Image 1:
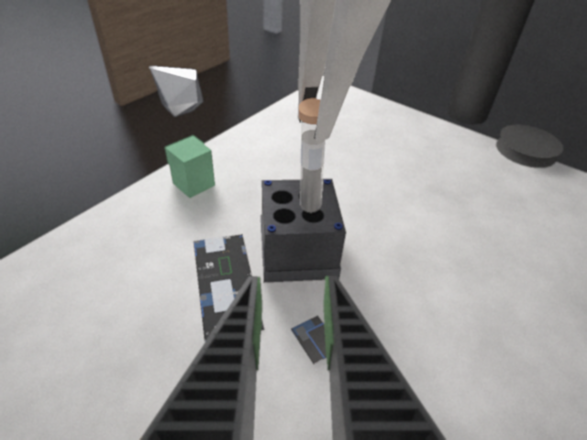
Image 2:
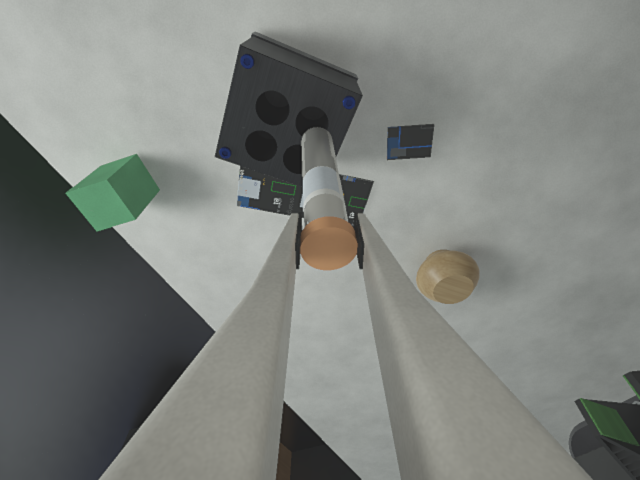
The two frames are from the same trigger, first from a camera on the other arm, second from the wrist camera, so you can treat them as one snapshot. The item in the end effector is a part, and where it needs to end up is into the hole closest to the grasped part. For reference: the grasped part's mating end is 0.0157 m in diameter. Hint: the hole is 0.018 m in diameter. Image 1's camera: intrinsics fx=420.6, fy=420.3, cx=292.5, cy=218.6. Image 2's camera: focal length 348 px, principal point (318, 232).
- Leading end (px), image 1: (310, 205)
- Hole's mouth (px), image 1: (312, 215)
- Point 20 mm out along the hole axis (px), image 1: (315, 195)
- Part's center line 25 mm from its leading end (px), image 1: (311, 180)
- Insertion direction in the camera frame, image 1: [-0.05, 0.73, 0.69]
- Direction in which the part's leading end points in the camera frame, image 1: [0.00, 0.67, 0.75]
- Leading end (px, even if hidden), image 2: (316, 141)
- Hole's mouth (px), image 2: (311, 123)
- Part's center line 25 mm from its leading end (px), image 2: (319, 164)
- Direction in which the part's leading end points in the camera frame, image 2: [-0.05, -0.63, 0.78]
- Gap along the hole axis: 14.3 mm
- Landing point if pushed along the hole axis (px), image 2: (317, 132)
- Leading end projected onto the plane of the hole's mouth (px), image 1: (309, 218)

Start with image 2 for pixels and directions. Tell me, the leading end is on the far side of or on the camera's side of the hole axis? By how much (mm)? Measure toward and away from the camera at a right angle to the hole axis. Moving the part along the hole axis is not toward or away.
4.6 mm to the far side

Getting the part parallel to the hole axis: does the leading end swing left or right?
Right

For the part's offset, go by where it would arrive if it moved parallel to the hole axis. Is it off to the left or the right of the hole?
right

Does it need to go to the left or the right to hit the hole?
left

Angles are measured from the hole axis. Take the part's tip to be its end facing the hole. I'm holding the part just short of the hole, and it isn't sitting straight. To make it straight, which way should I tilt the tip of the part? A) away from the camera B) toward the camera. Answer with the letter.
A

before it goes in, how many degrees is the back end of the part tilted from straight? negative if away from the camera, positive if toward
-5°

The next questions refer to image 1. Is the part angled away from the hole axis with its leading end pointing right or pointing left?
Right

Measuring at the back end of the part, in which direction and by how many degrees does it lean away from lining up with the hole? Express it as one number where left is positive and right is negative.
+2°

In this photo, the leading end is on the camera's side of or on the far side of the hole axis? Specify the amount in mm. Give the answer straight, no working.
4.8 mm to the camera's side
